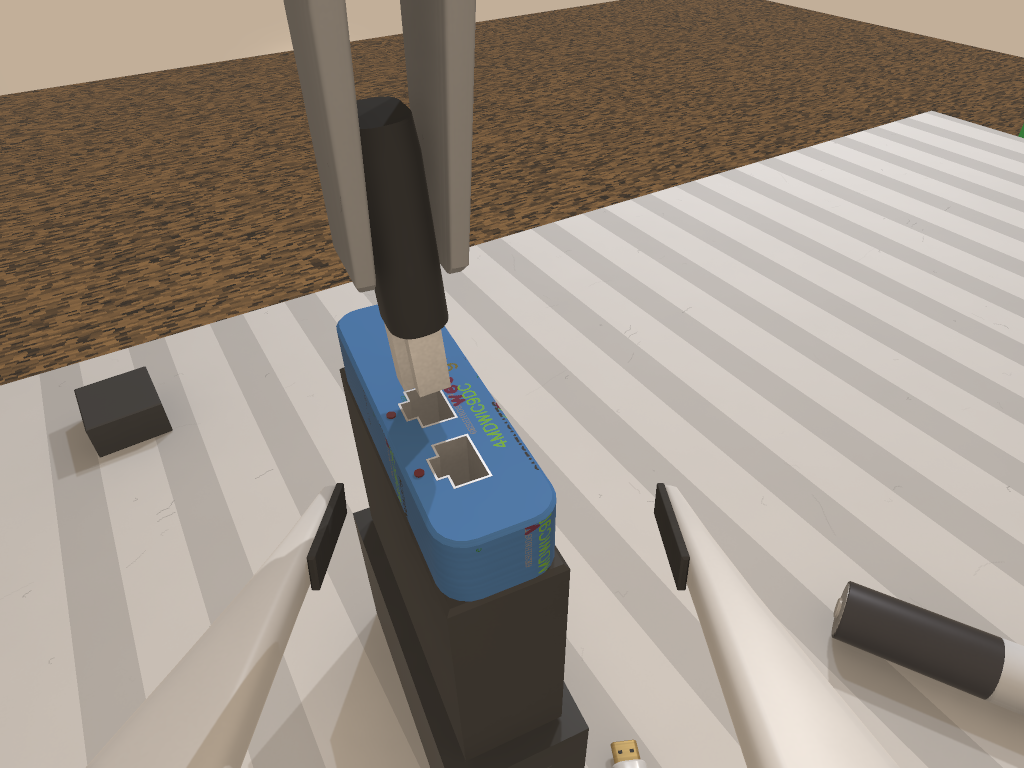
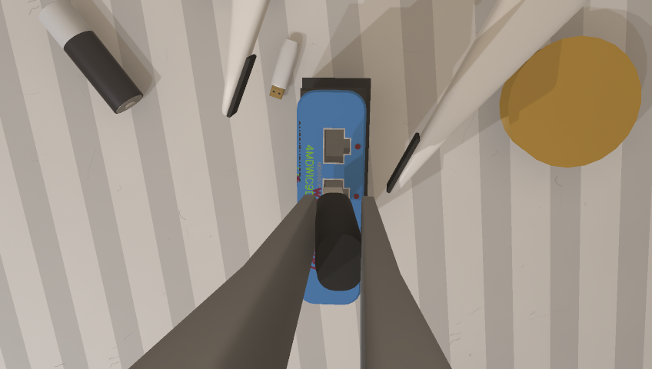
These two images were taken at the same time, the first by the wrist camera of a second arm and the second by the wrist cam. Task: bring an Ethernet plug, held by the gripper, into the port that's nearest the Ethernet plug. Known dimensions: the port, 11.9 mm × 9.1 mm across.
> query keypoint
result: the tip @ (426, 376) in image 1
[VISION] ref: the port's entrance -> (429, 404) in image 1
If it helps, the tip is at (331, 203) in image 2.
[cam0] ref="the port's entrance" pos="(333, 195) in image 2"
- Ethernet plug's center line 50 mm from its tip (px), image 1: (377, 137)
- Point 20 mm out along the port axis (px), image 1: (420, 326)
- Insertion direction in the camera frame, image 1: [0.02, 0.78, 0.63]
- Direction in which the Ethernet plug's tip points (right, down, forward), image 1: [0.08, 0.76, 0.65]
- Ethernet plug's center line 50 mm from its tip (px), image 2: (339, 256)
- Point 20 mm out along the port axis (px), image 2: (331, 210)
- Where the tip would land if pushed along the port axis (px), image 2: (332, 198)
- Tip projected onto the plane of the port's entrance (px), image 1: (429, 401)
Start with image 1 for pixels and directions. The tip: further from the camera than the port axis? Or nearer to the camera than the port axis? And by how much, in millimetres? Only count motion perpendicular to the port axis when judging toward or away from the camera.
Further, 1 mm
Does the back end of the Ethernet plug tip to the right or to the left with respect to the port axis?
Left
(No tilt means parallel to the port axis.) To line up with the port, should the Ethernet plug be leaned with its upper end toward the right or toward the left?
Its upper end should be leaned toward the right.
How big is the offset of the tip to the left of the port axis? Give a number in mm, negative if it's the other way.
0
